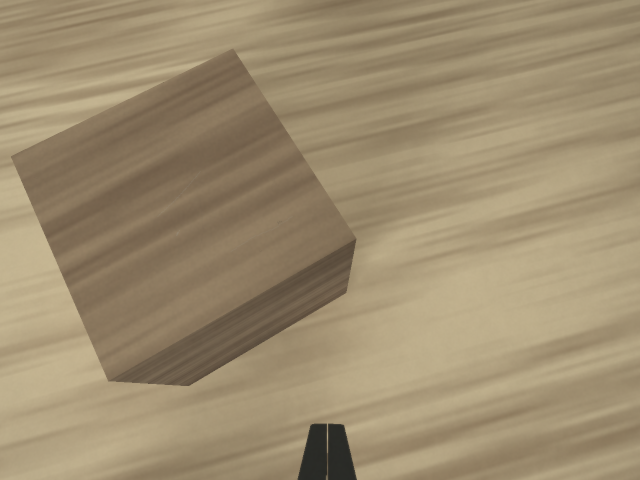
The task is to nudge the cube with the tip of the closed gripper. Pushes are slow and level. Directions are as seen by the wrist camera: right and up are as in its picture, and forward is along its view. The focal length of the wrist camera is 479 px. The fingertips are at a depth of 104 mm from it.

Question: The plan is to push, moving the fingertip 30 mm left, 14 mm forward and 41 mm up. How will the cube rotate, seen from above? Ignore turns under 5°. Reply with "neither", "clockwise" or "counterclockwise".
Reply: neither

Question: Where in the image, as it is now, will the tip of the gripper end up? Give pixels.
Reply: (204, 241)

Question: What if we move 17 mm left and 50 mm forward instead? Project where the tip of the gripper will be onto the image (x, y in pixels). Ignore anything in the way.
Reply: (270, 368)
